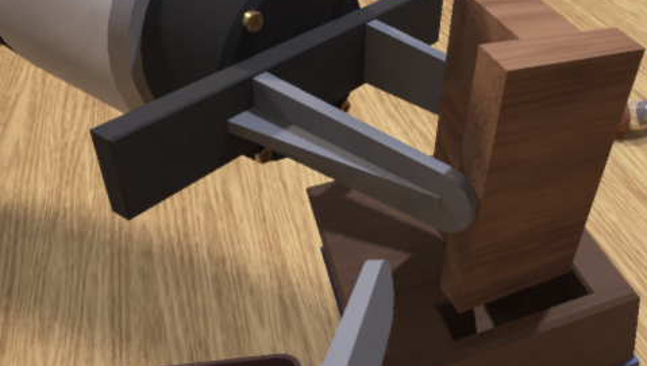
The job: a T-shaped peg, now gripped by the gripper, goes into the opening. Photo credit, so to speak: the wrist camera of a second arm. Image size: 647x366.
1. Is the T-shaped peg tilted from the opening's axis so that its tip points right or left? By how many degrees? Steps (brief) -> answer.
Tip at (481, 248)
50 mm back along its center line: (512, 101)
If it were straight, that would be at (466, 95)
The difference has a component of 46.1 px right
At about 4.1 px/mm, that's 46.1 / 4.1 = 11.2 mm
Its upper end leans asin(11.2 / 50) = 13° that way, so its tip points left
=> Left, 13 degrees
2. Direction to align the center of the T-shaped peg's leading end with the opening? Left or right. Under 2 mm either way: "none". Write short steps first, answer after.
Tip at (481, 248), opening at (496, 268)
Gap along the axis ≈ 7.9 mm
Pushed straight in, it lands at (483, 267)
Its miss has a component of 12.9 px left
Scale that way ≈ 3.33 px/mm
Offset = 12.9 / 3.33 = 3.9 mm
=> Right
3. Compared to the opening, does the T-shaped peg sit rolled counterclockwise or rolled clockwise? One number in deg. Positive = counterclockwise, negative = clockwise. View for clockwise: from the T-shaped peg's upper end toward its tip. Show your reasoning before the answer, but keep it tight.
Across its tip, its midline runs from (425, 266) to (533, 231)
Matched to the opening, that would run from (419, 257) to (539, 239)
So it's rolled about 12° counterclockwise
=> 12
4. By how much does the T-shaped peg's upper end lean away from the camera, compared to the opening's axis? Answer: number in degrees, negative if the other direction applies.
-2
